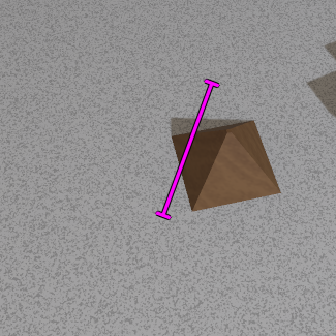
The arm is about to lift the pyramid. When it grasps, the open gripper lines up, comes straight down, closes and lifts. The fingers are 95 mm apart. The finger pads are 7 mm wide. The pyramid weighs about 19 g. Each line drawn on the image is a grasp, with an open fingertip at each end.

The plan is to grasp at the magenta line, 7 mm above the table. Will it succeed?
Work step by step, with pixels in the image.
Open fingertips: [163, 215] and [211, 83]
Way in: clear.
The fingers overlap it by 9 mm from their tips.
They meet a corner or a slope.
That's too steep for friction to hold.
Answer: No.
